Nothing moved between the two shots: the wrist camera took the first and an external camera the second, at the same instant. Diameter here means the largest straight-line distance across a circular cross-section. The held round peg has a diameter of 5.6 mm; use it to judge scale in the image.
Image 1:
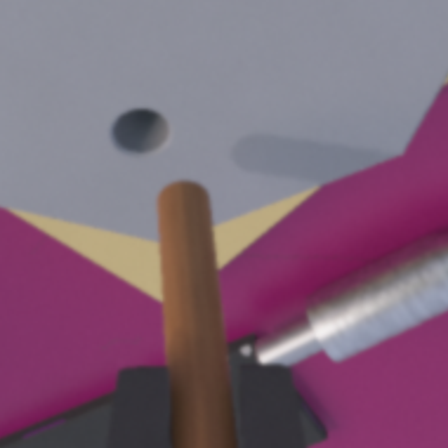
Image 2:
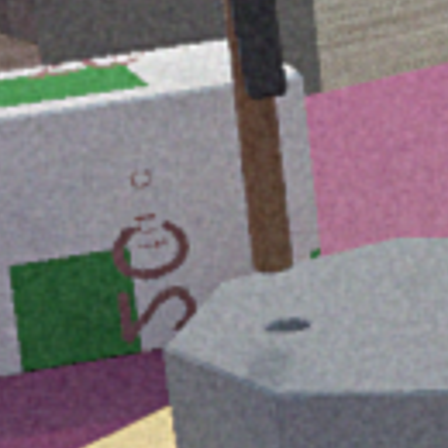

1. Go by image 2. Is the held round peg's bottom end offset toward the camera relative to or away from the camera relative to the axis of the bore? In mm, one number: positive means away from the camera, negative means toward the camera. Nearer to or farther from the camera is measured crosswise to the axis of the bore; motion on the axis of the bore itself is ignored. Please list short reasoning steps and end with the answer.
Image 2: tip at (273, 268), bore at (287, 325)
Image 1: tip at (183, 198), bore at (141, 133)
Let g be the gap along the axis, d the offset away from image 2's camera, and s the offset to the right in image 2
s ≈ -1.1 mm
In image 2 it looks 7.9 mm out along the axis: 0.96 g + 0.29 d = 7.9
In image 1 it looks 4.0 mm across the axis (right is positive): -1.0 d + 0.09 s = 4.0
Solving: g = 9.5 mm, d = -4.1 mm
Answer: -4.1
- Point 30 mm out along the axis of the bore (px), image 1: (151, 342)
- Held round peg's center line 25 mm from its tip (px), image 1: (199, 390)
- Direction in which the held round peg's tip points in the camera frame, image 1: [-0.06, -0.56, 0.83]
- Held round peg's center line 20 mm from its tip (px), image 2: (257, 125)
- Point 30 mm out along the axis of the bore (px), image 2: (264, 113)
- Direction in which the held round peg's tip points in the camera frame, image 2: [0.05, 0.93, 0.36]
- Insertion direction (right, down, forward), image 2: [0.05, 0.93, 0.36]
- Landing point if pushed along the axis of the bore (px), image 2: (280, 334)
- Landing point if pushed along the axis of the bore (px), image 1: (178, 141)

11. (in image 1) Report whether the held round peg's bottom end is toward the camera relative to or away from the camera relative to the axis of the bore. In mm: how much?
Away, 1.5 mm

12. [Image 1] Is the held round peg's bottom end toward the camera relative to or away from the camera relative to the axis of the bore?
Away
